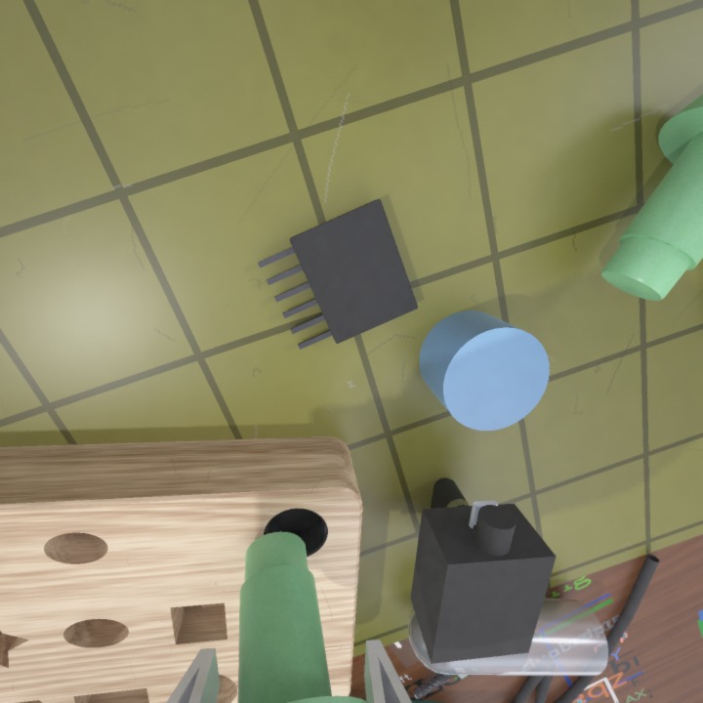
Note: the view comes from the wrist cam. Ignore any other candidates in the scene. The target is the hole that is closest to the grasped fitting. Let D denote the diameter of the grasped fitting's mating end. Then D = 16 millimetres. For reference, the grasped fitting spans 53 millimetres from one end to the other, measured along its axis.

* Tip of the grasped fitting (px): (275, 550)
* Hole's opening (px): (296, 534)
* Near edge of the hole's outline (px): (296, 509)
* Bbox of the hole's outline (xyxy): [265, 509, 325, 557]
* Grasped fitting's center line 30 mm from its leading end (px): (284, 686)
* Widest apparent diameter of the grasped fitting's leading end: 58 px
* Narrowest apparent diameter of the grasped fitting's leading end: 34 px
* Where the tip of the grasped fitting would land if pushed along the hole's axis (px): (275, 544)
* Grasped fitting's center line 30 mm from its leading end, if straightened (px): (269, 672)
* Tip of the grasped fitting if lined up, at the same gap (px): (296, 539)
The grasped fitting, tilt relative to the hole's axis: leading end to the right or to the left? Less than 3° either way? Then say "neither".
Left
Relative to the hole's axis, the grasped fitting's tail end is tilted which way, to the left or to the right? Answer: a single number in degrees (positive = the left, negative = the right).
-6
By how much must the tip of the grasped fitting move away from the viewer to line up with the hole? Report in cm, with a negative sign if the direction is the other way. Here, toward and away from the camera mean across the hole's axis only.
-0.3
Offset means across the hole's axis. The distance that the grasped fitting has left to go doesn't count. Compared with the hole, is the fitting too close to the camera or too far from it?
Too far
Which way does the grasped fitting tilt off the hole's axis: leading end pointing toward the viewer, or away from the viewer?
Toward
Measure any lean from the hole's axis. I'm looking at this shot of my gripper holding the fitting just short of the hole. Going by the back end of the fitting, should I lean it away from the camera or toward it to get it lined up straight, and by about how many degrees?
Toward the camera, 11°
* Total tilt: 13°
